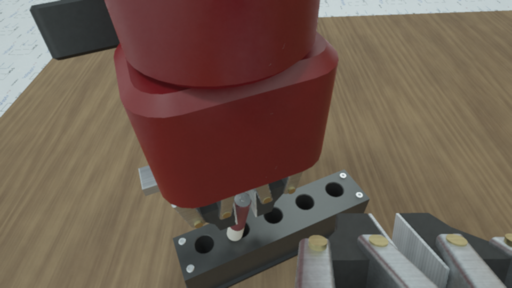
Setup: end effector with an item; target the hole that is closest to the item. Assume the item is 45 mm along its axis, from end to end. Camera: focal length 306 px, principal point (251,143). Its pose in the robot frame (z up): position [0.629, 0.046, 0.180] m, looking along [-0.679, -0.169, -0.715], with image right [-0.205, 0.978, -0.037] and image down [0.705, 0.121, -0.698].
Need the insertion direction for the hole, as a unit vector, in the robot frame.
[0.00, 0.00, -1.00]
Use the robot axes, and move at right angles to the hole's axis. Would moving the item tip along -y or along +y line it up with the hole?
+y
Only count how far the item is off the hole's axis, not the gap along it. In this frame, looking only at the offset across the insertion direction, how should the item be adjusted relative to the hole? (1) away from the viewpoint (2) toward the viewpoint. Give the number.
1
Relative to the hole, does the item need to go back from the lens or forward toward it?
Back from the lens, 3 mm.
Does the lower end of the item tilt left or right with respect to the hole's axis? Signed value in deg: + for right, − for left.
-10
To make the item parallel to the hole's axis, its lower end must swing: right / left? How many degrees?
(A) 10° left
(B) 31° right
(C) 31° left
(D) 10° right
D
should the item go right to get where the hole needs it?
yes
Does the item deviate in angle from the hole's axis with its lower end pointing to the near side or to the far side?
Far side
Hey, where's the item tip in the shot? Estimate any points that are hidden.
(234,233)
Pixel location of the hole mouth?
(239,229)
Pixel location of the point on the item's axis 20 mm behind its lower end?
(237,219)
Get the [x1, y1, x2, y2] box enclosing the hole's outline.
[230, 220, 249, 237]
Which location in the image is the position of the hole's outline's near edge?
(241,237)
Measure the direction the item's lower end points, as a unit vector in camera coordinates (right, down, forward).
[-0.15, 0.66, 0.73]
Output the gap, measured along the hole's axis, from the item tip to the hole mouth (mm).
1 mm
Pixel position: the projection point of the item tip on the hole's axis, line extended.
(239,228)
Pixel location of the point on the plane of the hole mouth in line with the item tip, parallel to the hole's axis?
(234,234)
